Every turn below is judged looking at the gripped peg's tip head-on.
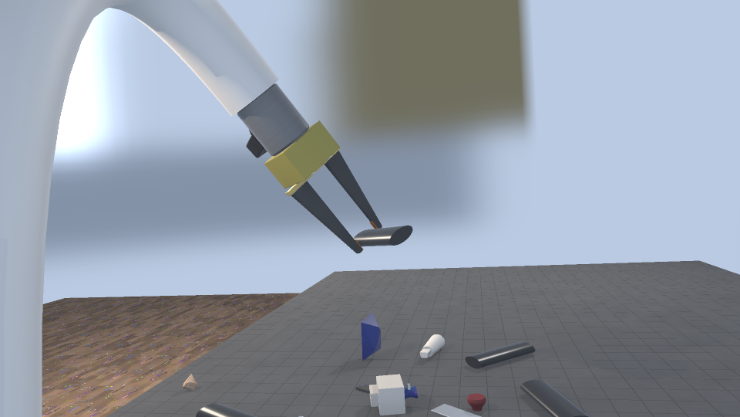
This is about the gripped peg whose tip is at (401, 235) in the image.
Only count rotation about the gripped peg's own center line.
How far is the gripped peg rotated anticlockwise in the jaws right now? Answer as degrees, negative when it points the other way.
-11
